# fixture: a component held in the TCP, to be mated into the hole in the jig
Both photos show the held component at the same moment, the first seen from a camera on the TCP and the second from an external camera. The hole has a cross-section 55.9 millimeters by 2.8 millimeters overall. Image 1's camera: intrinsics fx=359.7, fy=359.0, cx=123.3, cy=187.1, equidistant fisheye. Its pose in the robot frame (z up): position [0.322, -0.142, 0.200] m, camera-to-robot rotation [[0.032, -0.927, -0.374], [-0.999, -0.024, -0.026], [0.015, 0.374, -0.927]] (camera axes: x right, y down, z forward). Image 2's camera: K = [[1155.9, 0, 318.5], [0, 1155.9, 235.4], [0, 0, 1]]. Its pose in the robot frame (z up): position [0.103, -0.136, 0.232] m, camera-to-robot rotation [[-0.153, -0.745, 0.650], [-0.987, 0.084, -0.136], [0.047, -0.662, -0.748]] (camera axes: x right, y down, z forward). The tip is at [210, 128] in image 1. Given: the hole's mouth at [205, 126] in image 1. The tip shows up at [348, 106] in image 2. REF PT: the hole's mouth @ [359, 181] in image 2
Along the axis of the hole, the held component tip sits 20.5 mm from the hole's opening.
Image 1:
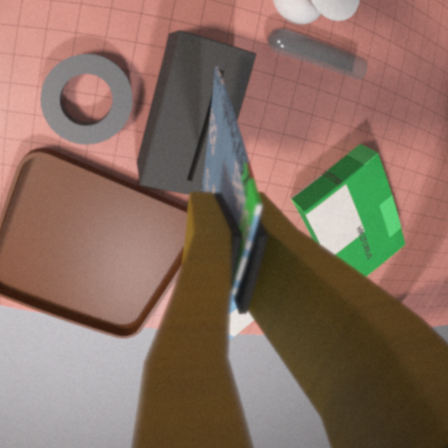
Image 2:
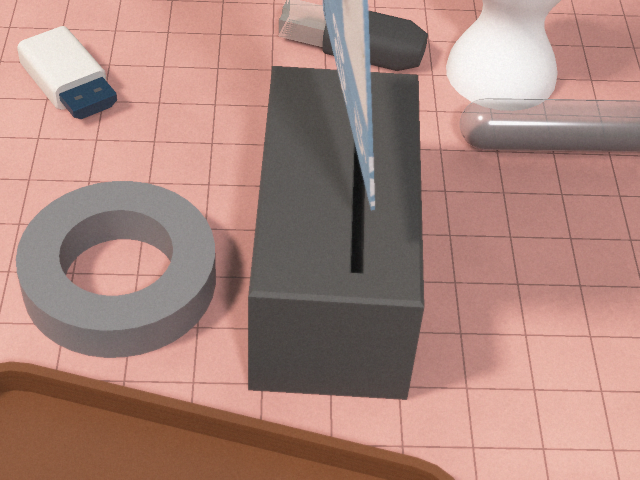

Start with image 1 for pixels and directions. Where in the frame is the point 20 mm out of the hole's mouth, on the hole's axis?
[216, 137]

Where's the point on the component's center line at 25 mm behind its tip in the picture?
[215, 158]

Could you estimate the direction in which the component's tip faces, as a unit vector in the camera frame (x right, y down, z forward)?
[0.14, -0.58, 0.80]

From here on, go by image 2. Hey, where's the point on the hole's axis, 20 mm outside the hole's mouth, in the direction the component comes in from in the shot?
[365, 118]

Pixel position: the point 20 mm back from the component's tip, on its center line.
[344, 53]

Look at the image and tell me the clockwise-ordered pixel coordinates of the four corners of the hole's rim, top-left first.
[355, 101], [366, 102], [363, 272], [350, 271]

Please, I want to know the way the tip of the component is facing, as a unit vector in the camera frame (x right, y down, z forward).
[0.06, 0.45, 0.89]

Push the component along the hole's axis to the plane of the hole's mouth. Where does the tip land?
[342, 170]

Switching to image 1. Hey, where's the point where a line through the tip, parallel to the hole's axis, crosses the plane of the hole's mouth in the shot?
[199, 118]

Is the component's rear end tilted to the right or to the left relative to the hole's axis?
Left

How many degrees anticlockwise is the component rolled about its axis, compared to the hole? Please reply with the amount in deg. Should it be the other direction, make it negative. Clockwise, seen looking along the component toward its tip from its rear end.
13.0

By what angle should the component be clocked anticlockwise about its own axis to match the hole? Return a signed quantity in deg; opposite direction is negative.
-13.0

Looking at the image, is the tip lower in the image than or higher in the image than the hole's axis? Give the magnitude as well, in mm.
4 mm higher

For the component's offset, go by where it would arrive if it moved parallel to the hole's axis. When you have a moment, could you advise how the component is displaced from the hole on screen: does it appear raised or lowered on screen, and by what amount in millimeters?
Raised, 4 mm

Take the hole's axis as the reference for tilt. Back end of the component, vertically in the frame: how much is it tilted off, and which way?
13.6°, down

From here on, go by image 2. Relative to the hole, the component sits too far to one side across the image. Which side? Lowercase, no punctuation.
left

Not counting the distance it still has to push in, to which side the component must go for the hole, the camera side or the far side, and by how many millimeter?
To the camera side, 3 mm.
